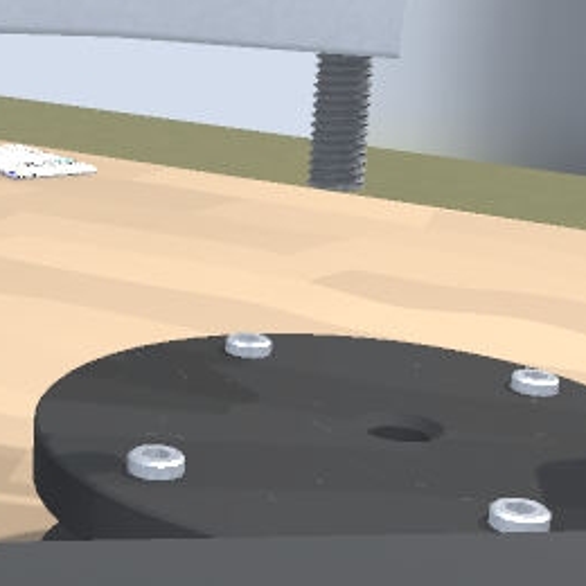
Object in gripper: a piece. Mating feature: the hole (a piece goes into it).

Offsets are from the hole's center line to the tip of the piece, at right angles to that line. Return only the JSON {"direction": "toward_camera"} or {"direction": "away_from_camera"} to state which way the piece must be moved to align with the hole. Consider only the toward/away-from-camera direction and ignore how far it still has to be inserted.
{"direction": "away_from_camera"}
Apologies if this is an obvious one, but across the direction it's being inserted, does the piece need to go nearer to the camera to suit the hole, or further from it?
further
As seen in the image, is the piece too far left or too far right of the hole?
Too far left
